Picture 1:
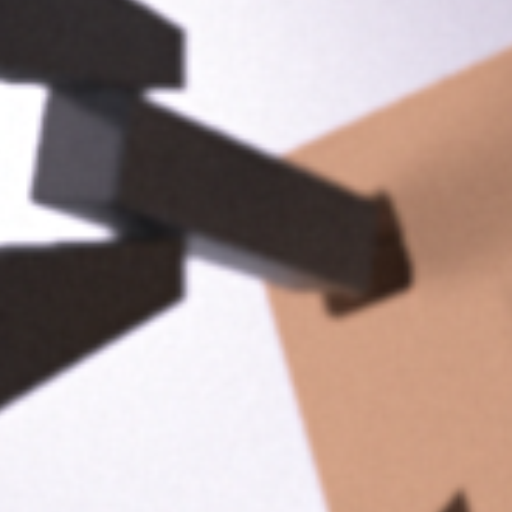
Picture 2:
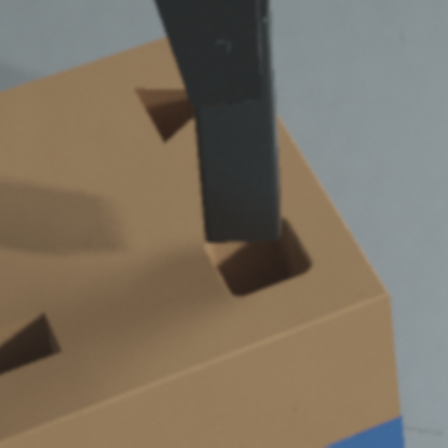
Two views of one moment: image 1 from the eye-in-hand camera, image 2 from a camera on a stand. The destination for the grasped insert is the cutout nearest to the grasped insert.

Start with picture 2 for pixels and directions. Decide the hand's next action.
Tilt the grasped insert's back end 2° to the left and 8° away from the viewer, pivoting on its tip. Twist it 22° anticlockwise, as seen from its back end. Move the grasped insert 1.6 mm to the right. Then slide it straight in.

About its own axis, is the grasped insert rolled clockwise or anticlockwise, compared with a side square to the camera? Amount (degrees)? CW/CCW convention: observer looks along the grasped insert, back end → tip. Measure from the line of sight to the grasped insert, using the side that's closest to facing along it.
Clockwise, 4°
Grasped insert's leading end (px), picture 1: (333, 246)
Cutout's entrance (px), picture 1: (359, 256)
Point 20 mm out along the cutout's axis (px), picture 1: (282, 245)
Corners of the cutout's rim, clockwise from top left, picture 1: (301, 225), (388, 187), (419, 287), (329, 323)
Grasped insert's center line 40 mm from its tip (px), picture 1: (137, 170)
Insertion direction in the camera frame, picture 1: [0.56, 0.11, 0.82]
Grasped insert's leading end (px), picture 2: (243, 213)
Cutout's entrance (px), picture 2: (258, 255)
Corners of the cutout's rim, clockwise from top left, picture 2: (203, 243), (282, 214), (313, 268), (233, 298)
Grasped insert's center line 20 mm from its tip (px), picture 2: (237, 129)
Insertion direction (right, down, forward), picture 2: [0.05, 0.86, 0.51]
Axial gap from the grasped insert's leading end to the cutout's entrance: 10.0 mm
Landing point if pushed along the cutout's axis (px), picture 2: (249, 259)
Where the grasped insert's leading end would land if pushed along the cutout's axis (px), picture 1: (369, 251)

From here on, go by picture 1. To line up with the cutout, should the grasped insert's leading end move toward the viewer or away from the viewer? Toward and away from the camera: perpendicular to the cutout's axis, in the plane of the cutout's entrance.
Away

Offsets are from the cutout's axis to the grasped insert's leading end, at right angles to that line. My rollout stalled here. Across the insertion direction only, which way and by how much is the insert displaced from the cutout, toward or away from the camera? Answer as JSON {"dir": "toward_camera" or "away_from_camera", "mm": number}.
{"dir": "toward_camera", "mm": 1.5}
